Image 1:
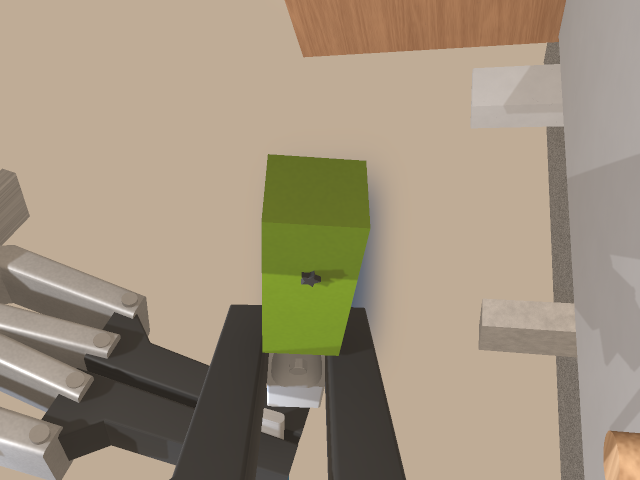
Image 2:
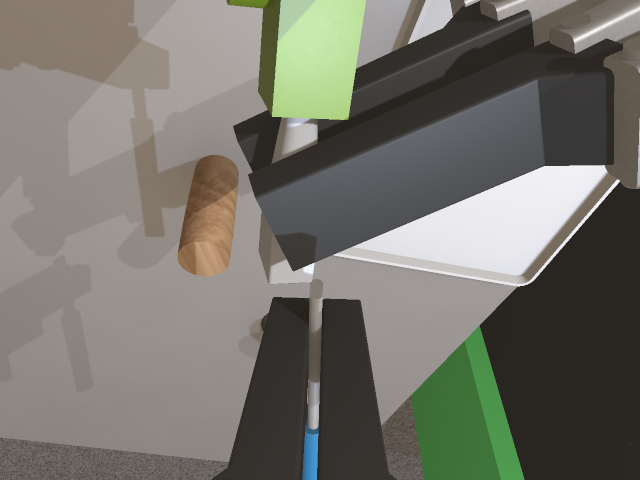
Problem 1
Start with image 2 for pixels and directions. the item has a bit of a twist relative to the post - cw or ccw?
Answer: ccw
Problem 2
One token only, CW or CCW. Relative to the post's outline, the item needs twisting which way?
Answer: CW
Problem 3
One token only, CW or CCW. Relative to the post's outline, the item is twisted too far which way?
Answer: CCW
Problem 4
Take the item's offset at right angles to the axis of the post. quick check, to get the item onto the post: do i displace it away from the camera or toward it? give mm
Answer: toward the camera, 4 mm
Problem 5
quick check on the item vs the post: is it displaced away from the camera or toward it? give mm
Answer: away from the camera, 4 mm
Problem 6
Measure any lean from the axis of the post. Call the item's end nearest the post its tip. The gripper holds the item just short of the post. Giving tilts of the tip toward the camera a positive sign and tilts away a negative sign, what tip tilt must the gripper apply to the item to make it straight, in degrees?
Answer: -2°
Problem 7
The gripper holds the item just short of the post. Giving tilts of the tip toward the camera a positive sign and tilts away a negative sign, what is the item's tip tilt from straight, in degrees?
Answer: +2°
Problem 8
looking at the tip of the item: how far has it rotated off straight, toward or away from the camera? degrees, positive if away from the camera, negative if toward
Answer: -2°
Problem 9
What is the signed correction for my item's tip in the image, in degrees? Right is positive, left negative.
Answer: 6°
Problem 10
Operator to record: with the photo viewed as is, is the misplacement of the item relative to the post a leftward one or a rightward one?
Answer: Leftward
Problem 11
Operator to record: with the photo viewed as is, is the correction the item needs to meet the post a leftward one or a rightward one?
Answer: Rightward
